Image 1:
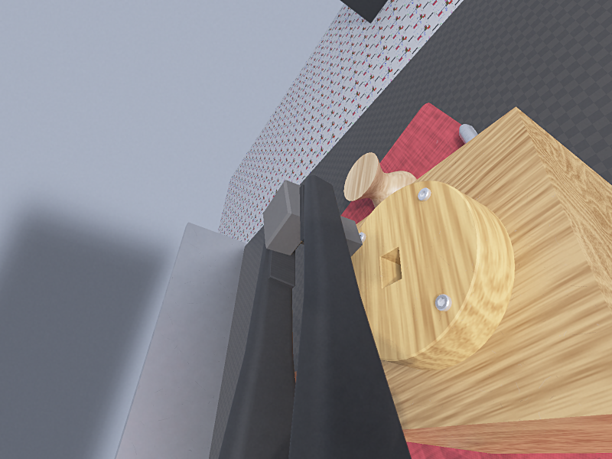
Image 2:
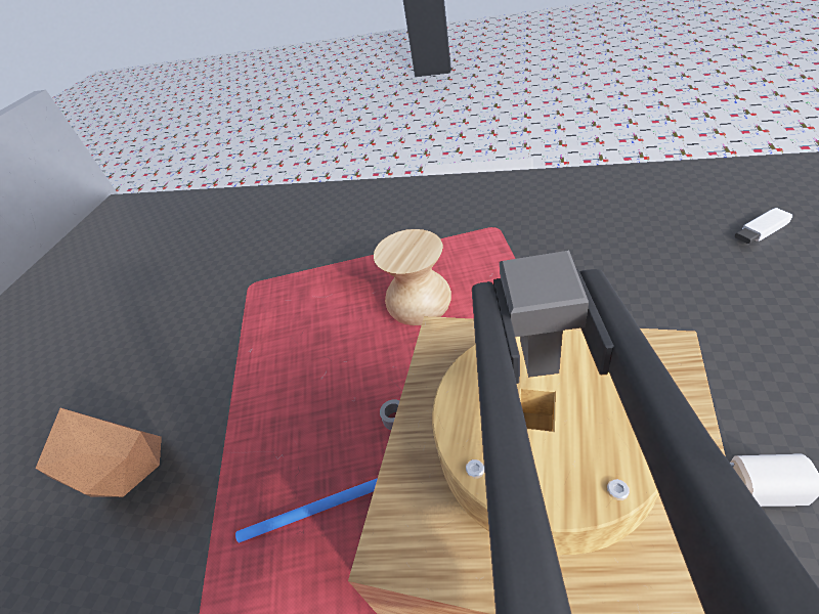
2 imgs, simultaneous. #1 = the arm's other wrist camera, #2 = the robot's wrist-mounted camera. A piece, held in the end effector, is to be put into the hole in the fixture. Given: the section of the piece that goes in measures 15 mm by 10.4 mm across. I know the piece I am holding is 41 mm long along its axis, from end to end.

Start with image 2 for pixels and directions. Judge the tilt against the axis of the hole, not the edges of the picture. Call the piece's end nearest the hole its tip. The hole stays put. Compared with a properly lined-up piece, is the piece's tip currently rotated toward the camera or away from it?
The tip is rotated 4° away from the camera.
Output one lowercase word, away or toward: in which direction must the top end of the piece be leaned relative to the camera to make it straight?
away
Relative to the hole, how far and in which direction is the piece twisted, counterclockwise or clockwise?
It's twisted 14° counterclockwise.
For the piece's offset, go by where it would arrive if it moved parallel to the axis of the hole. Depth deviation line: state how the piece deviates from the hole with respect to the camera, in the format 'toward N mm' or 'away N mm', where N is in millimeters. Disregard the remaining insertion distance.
away 6.3 mm
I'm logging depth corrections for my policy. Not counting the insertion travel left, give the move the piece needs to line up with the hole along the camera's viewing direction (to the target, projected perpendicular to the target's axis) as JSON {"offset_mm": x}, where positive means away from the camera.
{"offset_mm": -6.3}
